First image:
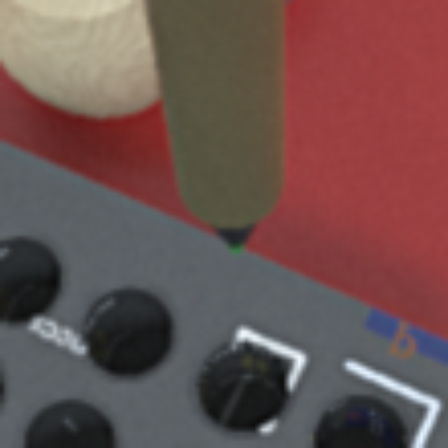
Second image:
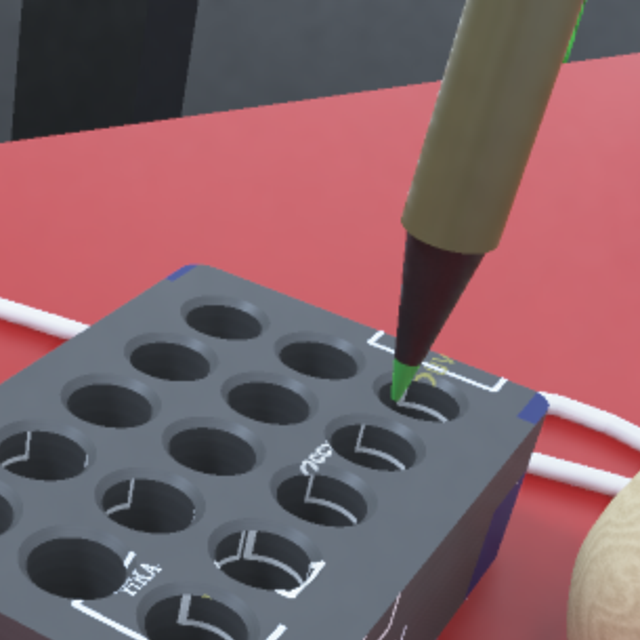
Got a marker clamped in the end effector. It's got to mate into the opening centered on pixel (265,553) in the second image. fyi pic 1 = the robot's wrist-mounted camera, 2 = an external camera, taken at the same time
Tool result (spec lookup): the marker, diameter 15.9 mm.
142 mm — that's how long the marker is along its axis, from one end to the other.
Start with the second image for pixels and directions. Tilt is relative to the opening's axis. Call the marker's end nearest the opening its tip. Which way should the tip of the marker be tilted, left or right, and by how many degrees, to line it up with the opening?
Right, 2 degrees
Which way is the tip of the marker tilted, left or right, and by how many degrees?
Left, 2 degrees
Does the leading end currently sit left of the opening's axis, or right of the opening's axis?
right
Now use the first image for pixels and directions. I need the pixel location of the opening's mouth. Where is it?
(243, 384)
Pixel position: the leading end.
(237, 250)
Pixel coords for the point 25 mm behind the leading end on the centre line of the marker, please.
(232, 195)
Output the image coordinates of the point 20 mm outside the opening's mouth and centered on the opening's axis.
(240, 362)
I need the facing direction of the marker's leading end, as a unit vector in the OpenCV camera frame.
[0.11, 0.34, 0.93]
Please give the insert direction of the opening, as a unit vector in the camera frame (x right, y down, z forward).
[0.11, 0.30, 0.95]
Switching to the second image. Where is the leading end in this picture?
(395, 398)
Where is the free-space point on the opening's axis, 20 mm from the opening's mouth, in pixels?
(285, 465)
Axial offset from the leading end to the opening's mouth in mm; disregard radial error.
37.2 mm
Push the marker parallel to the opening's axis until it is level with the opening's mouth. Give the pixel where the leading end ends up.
(348, 567)
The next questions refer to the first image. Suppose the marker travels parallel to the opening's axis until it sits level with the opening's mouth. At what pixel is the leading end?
(242, 305)
